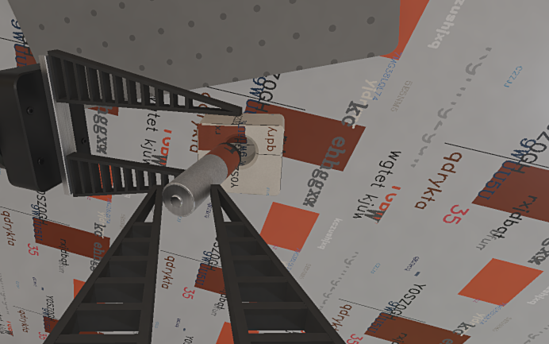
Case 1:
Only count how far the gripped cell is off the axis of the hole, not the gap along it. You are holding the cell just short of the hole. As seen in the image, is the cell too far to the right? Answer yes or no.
No

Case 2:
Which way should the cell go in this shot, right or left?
It should go right.

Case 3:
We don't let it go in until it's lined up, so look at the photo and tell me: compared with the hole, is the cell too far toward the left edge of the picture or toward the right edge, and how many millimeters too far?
Toward the left edge, 4.6 mm

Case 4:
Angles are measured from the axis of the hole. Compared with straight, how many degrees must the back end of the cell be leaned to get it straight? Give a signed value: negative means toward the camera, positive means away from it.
-4°

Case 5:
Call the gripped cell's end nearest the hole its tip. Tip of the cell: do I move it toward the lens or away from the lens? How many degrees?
Away from the lens, 4°

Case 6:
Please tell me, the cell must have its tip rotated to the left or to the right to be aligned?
To the left.

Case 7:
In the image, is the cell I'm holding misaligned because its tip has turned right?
Yes
